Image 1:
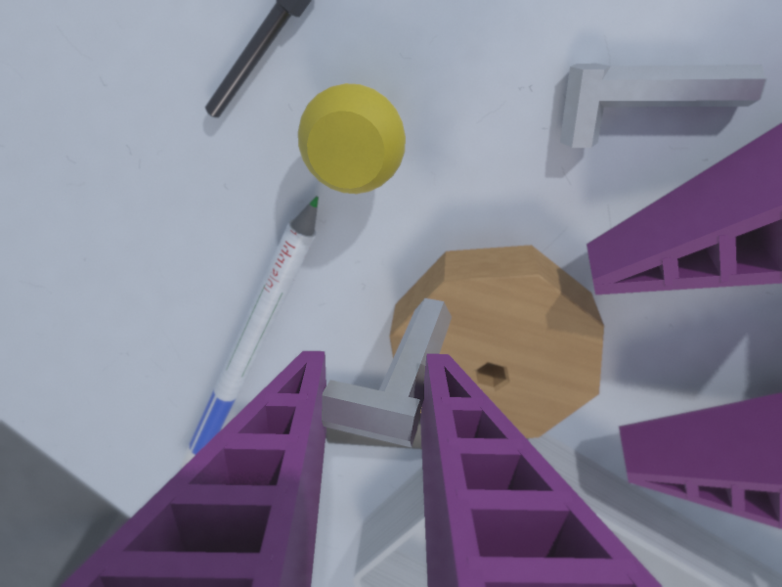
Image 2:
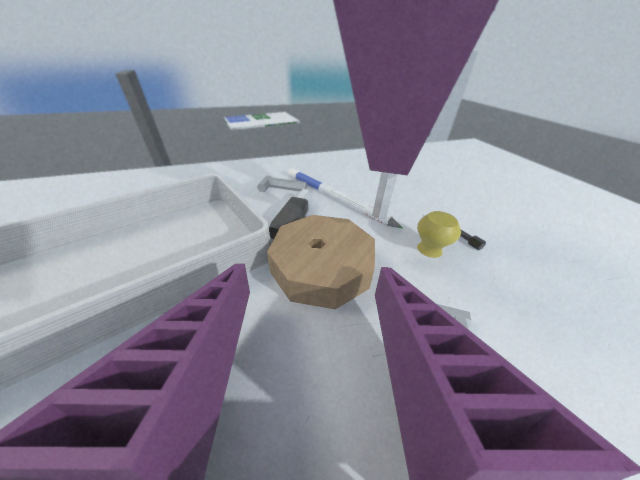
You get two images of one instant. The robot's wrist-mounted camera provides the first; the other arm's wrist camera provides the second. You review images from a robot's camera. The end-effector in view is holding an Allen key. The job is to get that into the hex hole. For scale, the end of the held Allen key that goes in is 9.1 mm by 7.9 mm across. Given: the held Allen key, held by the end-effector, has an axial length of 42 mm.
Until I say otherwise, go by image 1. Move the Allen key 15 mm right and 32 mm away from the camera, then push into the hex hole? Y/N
No. Tilt the Allen key's tail end 9.5° right, pivoting on its tip. Roll it 12.5° clockwise, as seen from its tail end. Then make that move, and guide it straight in.
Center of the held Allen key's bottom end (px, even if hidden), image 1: (433, 312)
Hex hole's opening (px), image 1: (490, 377)
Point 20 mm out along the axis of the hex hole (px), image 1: (494, 427)
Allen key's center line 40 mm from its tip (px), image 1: (388, 428)
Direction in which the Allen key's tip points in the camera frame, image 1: [0.27, -0.50, 0.82]
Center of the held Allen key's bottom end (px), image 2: (379, 216)
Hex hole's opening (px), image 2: (317, 242)
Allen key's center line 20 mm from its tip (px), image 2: (387, 181)
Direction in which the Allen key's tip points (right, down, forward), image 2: [-0.08, 0.85, 0.51]
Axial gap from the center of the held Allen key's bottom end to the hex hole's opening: 14 mm
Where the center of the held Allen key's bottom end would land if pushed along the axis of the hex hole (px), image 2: (375, 236)
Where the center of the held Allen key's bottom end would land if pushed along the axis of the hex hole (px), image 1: (435, 282)

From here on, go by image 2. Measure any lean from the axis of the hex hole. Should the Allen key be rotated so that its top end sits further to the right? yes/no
no

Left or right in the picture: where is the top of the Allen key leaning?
Right

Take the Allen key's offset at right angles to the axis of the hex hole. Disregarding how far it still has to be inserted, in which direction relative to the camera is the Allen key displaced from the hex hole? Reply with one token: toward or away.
away

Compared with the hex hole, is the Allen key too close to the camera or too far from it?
Too far

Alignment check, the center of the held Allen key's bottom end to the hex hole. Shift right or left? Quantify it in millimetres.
Left, 33 mm
